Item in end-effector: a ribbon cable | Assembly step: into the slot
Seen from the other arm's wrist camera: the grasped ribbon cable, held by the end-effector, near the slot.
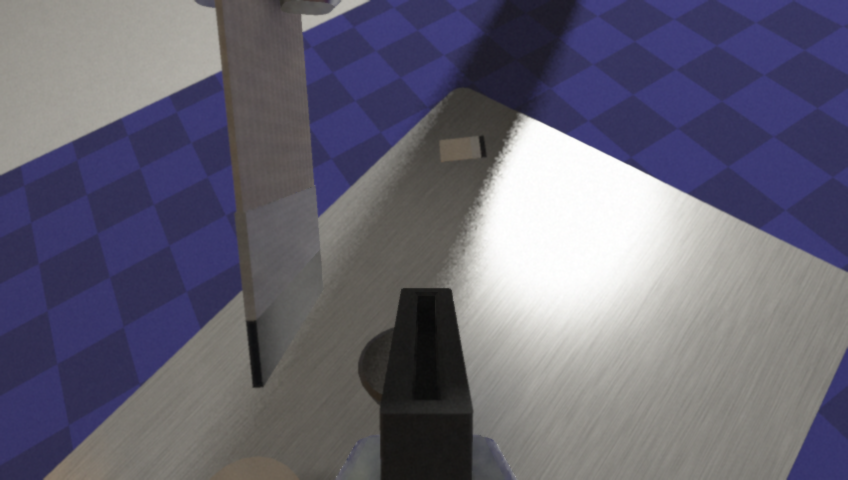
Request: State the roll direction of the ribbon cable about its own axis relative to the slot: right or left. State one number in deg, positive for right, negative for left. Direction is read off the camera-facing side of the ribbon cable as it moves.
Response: 1.9
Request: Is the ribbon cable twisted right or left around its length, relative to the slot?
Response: right
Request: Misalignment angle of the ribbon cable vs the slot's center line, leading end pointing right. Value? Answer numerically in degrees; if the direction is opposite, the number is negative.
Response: 2.2
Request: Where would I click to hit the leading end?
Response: [297, 326]
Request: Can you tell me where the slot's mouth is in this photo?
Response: [426, 331]
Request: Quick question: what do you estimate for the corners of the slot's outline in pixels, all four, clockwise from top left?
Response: [417, 292], [435, 292], [441, 397], [411, 397]
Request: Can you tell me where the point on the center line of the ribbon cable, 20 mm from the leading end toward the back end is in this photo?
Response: [273, 52]
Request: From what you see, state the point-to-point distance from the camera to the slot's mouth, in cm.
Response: 3.9 cm
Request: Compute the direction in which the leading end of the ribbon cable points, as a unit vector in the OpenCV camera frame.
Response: [0.04, 0.99, 0.17]
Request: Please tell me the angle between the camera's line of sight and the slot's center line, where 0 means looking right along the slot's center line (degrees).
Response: 68.9°
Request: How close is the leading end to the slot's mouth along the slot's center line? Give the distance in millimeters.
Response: 0.8 mm
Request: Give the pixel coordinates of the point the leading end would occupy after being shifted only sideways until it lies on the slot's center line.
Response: [426, 322]
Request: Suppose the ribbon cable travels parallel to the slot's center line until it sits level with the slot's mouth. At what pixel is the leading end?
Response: [297, 335]
